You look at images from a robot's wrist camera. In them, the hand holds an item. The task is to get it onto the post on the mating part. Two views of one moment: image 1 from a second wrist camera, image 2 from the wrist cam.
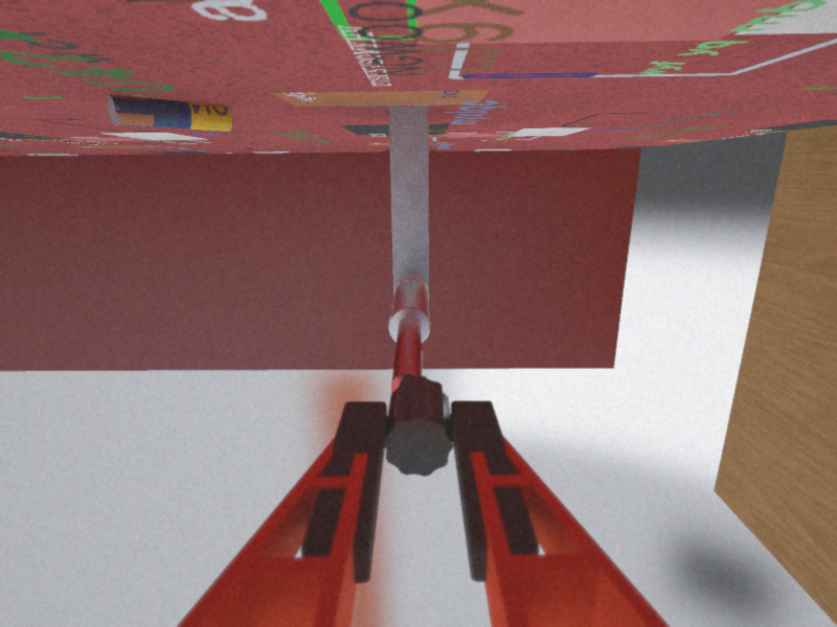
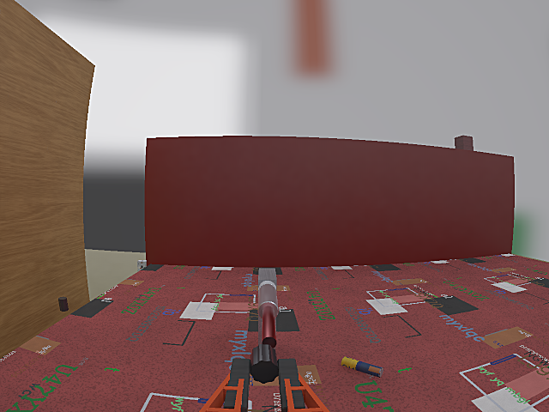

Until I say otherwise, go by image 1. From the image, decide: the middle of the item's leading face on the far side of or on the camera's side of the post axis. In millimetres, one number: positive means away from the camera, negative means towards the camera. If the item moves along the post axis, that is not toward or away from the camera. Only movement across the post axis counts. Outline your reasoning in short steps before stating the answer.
Image 1: leading end at (419, 401), post at (407, 388)
Image 2: leading end at (263, 354), post at (269, 343)
Let g be the gap along the axis, d the offset away from image 1's camera, and s the offset to the right in image 1
s ≈ 3.3 mm
In image 1 it looks 3.1 mm out along the axis: 0.44 g + 0.9 d - 0.03 s = 3.1
In image 2 it looks 6.8 mm out along the axis: 0.47 g - 0.88 d - 0.06 s = 6.8
Solving: g = 11.2 mm, d = -1.9 mm
Answer: -1.9
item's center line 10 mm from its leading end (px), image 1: (418, 423)
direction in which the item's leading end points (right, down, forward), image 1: [0.02, -0.32, 0.95]
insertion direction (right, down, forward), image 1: [0.00, -0.29, 0.96]
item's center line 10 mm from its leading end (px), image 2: (264, 363)
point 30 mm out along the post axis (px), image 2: (270, 369)
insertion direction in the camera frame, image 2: [-0.03, -0.03, 1.00]
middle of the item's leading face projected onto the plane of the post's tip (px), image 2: (263, 345)
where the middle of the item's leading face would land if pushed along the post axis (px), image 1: (419, 382)
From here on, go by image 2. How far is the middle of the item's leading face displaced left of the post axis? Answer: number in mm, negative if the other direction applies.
3.4
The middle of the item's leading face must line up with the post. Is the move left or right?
right
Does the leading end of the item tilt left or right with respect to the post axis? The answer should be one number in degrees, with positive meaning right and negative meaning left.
-1
